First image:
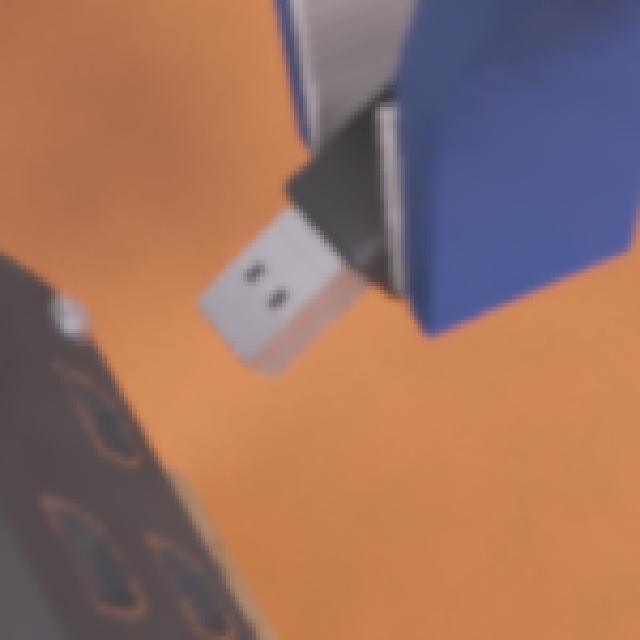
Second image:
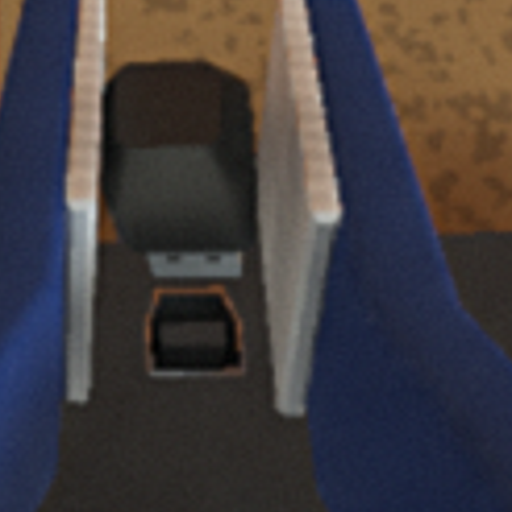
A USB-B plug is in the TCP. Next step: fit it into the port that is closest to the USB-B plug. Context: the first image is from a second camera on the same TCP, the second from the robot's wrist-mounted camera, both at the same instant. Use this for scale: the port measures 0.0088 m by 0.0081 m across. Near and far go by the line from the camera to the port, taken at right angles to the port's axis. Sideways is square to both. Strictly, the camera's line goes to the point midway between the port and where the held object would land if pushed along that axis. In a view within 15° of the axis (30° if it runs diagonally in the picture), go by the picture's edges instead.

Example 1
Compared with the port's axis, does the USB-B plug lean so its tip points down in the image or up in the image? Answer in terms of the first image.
Down
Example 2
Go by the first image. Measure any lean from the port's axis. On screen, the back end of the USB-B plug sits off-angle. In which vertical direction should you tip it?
Down
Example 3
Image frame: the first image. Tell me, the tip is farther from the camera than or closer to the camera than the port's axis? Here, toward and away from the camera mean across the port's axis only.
Farther
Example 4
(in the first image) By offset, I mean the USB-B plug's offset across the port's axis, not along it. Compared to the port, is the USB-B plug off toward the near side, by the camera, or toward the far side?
Toward the far side, 4 mm.
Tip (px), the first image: (239, 346)
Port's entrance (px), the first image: (102, 419)
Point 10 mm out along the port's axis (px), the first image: (197, 351)
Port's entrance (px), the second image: (193, 330)
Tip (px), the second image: (198, 239)
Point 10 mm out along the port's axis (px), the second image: (201, 291)
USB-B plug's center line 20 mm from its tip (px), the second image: (179, 158)
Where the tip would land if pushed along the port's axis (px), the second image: (188, 291)
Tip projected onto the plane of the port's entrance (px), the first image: (123, 428)
